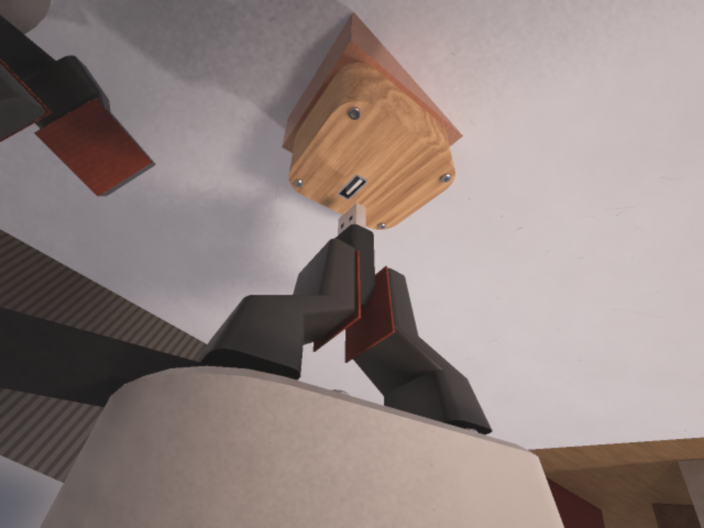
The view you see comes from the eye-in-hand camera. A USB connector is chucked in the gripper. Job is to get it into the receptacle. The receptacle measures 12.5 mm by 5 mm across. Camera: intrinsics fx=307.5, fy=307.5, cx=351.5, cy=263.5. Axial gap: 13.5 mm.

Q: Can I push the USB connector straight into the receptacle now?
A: Yes. It's lined up and straight, so slide it straight in.
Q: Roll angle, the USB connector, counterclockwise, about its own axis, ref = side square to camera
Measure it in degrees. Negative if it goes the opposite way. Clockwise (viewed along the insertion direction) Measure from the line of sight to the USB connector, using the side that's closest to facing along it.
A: -36
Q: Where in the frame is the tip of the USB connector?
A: (351, 212)
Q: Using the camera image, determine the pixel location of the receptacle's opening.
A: (352, 187)
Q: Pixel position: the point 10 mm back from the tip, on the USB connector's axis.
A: (351, 233)
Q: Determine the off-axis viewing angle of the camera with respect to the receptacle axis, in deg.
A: 45°
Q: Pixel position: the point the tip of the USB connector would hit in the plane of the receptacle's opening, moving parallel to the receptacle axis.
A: (352, 187)
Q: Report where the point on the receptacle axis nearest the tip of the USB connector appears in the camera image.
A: (351, 212)
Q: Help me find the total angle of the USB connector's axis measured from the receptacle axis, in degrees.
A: 0°
